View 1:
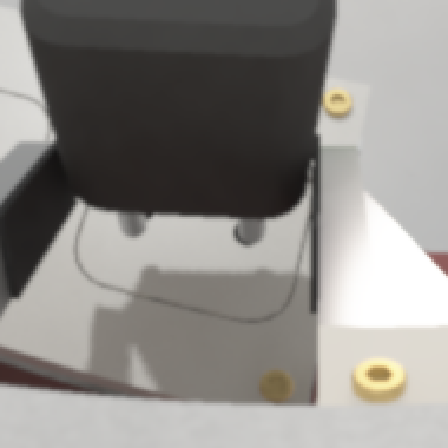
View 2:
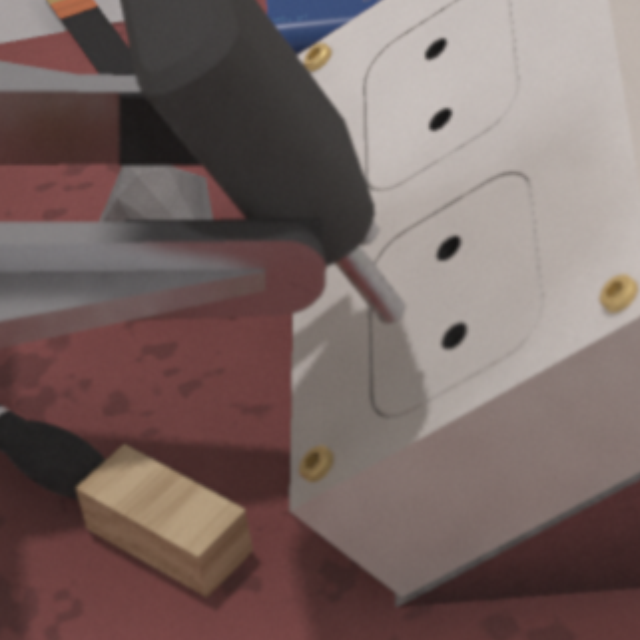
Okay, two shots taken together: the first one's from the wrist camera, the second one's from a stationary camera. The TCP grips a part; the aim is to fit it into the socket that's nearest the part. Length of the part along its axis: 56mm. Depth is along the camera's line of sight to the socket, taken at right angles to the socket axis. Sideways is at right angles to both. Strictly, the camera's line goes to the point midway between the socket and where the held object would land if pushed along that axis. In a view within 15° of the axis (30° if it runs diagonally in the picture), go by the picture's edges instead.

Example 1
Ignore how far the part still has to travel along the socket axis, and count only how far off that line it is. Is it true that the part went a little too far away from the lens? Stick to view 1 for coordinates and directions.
No
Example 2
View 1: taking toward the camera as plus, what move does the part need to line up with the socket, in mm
-5.2 mm
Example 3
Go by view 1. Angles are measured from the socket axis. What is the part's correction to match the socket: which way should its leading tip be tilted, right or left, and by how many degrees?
Right, 4 degrees
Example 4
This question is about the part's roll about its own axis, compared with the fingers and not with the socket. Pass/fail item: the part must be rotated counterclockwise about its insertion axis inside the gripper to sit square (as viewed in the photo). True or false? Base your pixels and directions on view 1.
False
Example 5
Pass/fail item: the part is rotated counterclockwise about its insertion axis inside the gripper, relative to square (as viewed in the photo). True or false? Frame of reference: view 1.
True
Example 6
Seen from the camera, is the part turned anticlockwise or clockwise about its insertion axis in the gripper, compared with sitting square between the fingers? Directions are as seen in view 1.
Anticlockwise
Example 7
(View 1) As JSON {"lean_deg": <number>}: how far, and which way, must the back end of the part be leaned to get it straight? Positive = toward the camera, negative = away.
{"lean_deg": 8}
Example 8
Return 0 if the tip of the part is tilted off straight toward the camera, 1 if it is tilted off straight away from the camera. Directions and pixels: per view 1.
0
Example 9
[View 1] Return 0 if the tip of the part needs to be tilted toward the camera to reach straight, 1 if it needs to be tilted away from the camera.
1
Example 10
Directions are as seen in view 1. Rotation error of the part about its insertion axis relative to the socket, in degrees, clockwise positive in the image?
-12
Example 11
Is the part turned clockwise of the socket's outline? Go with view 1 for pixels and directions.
No.
